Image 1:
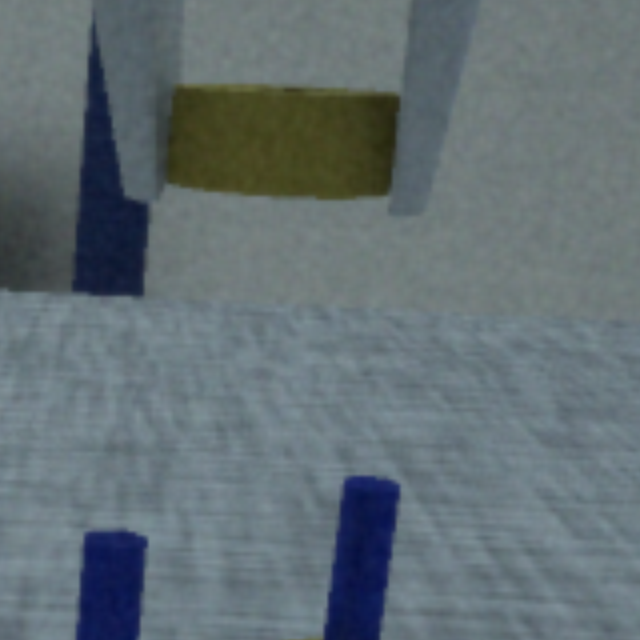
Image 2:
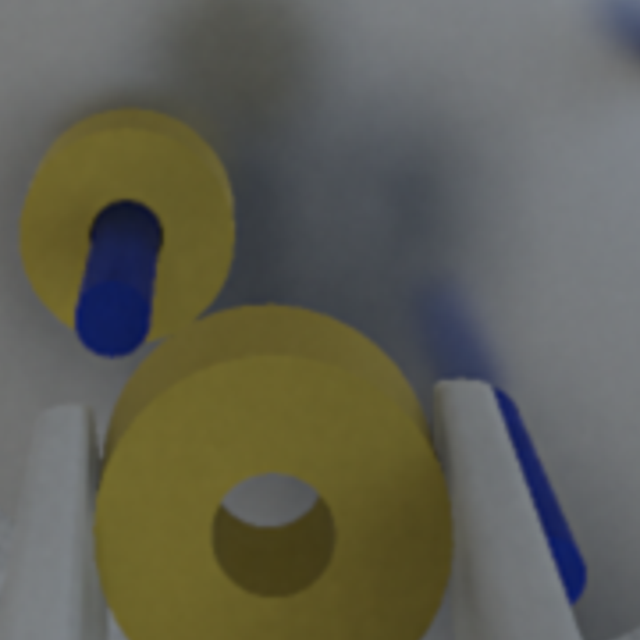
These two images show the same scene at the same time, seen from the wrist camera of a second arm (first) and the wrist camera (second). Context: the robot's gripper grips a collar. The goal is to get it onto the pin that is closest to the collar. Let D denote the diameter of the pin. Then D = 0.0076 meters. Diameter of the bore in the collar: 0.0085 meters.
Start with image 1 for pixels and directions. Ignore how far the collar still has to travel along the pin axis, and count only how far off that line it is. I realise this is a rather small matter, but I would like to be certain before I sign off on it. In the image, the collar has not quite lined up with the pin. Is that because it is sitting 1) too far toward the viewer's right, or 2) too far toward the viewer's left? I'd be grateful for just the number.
1
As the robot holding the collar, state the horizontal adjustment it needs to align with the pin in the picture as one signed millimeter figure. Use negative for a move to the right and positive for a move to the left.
+14.4 mm
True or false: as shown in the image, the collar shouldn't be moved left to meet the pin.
False
